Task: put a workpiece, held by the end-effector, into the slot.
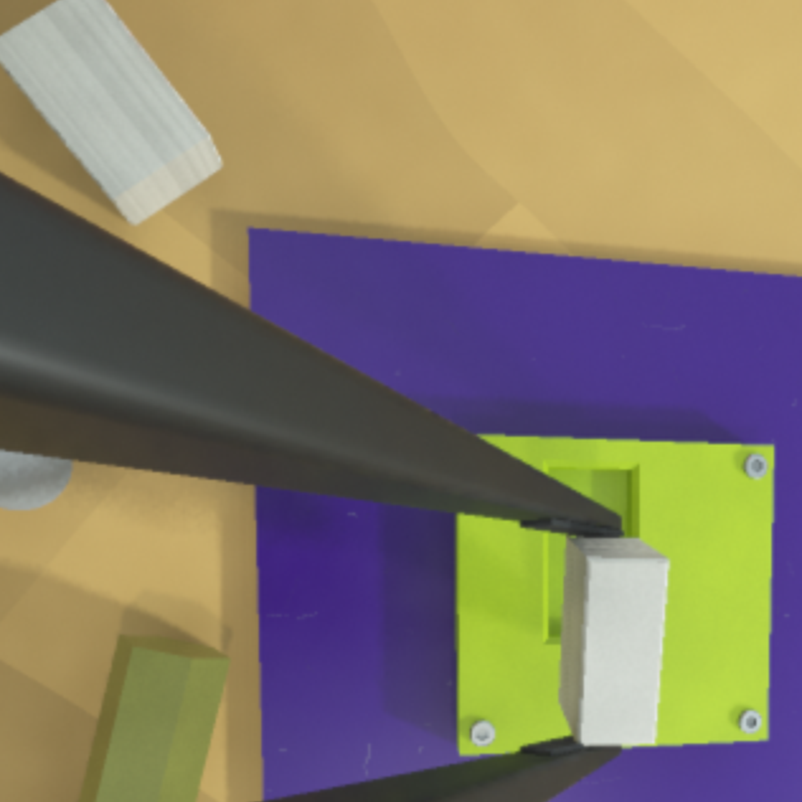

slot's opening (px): (591, 553)
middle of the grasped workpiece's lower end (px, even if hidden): (596, 620)
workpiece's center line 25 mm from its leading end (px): (621, 653)
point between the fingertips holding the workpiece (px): (609, 634)
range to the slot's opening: 21.1 cm
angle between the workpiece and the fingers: 45 degrees
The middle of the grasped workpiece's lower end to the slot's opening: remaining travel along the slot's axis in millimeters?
Hard to tell from nearly end-on: probably 11 to 33 mm. A look from the side would settle it.
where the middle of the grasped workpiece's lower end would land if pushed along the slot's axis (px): (569, 610)
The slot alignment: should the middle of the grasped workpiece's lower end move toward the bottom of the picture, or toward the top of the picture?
up
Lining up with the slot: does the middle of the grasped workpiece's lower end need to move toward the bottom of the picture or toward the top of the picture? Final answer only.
up
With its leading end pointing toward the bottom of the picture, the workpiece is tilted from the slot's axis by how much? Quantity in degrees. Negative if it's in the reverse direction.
-10
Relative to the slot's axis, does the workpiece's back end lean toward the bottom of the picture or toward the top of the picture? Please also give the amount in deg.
down, 10 degrees
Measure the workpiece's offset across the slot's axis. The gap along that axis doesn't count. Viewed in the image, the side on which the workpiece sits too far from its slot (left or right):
Left
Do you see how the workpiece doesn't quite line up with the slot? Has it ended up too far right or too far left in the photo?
It's ended up too far left.
